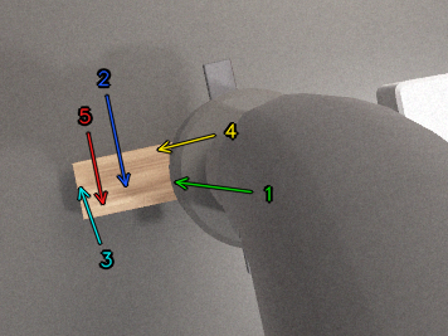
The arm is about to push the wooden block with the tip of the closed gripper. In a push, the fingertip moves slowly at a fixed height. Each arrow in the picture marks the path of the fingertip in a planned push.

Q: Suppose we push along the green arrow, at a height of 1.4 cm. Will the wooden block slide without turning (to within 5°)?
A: Yes.

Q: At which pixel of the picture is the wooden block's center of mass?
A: [135, 178]

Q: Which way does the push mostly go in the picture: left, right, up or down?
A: left

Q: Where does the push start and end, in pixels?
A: From [251, 192] to [176, 182]
